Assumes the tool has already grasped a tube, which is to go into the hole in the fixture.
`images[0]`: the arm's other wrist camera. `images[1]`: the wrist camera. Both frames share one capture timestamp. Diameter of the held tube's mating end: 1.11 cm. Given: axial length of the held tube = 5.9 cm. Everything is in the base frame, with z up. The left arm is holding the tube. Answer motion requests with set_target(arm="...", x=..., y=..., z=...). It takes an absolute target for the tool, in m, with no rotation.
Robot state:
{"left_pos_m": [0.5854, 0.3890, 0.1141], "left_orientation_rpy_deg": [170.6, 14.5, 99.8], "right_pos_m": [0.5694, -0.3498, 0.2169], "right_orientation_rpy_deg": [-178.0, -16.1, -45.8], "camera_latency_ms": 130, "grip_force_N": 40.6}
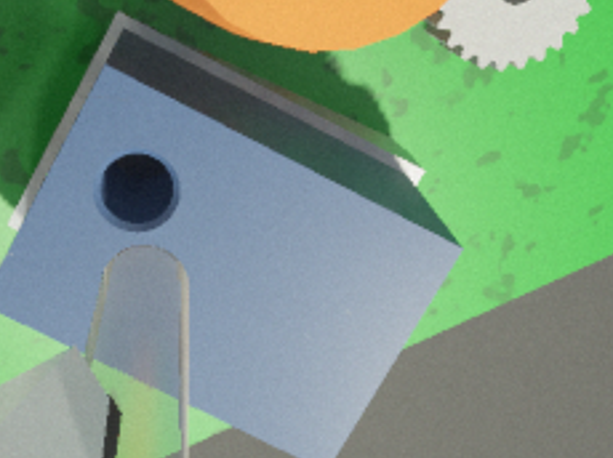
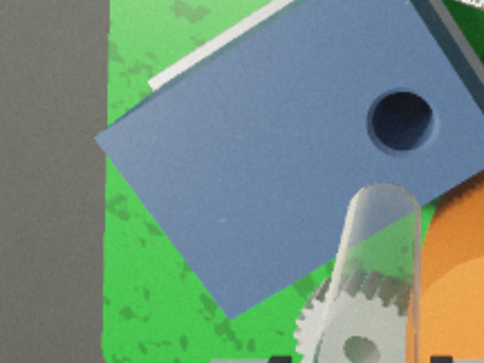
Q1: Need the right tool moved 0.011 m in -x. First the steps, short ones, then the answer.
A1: Now at [0.5694, -0.3498, 0.2169]
Move by [-0.0110, 0.0000, 0.0000]
x: 0.5694 - 0.0110 = 0.5584
y: -0.3498 + 0.0000 = -0.3498
z: 0.2169 + 0.0000 = 0.2169
=> set_target(arm="right", x=0.5584, y=-0.3498, z=0.2169)
